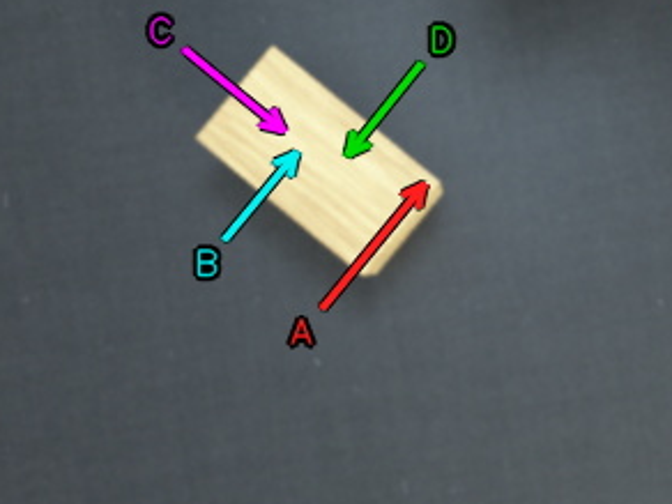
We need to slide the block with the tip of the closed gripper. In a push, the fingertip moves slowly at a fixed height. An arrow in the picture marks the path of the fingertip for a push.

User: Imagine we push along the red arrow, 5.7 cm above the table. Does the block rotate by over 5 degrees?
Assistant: Yes

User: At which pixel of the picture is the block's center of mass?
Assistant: (327, 166)

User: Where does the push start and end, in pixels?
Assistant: From (323, 306) to (423, 185)
